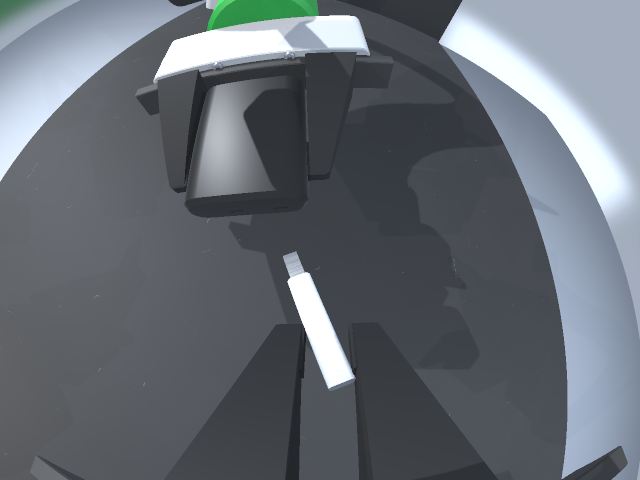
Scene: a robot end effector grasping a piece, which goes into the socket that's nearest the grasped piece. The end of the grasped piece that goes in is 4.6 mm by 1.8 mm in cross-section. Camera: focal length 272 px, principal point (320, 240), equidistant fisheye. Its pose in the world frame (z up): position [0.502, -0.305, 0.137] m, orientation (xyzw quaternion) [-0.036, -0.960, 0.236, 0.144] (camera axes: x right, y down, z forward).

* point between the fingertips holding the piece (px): (327, 328)
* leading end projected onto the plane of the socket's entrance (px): (288, 203)
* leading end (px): (289, 255)
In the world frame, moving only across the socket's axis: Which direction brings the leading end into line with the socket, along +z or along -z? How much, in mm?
4.1 mm -z
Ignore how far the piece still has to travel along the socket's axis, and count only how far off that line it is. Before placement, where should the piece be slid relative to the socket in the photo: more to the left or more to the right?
It should be slid more to the left.
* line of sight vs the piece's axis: 51°
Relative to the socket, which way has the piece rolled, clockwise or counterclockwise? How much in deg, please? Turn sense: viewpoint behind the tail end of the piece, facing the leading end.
Unclear from this view: probably between 11° clockwise and 22° counterclockwise. A closer look or another angle would help.
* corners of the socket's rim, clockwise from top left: (273, 207), (288, 206), (289, 209), (274, 210)
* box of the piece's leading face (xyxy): [282, 251, 297, 259]
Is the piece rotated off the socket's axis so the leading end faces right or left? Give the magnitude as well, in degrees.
15° left
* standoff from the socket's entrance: 18.0 mm
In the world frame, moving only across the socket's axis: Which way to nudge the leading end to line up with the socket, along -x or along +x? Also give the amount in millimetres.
2.0 mm +x
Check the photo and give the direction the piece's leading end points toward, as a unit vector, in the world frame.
[0.15, -0.94, -0.30]
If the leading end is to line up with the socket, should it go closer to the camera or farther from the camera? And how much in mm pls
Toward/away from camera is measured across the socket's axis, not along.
3.9 mm farther
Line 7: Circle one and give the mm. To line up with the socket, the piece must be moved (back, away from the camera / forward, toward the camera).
Back, away from the camera, 3.9 mm
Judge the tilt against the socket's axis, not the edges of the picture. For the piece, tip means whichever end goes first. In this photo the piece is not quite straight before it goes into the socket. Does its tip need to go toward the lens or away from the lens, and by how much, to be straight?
Toward the lens, 28°
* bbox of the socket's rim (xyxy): [273, 206, 289, 210]
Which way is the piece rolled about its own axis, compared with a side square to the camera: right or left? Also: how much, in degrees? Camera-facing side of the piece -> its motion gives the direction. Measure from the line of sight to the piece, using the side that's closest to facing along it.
Hard to tell from this view: somewhere between 25° left and 8° right. A closer look or another angle would help.
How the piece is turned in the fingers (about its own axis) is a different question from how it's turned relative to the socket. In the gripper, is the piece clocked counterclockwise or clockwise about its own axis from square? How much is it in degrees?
Hard to tell from this view: somewhere between 13° clockwise and 20° counterclockwise. I'd look again from closer, or from another side.
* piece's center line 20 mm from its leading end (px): (310, 307)
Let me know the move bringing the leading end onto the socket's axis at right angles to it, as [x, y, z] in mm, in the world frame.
[2.0, -0.9, -4.1]
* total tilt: 31°
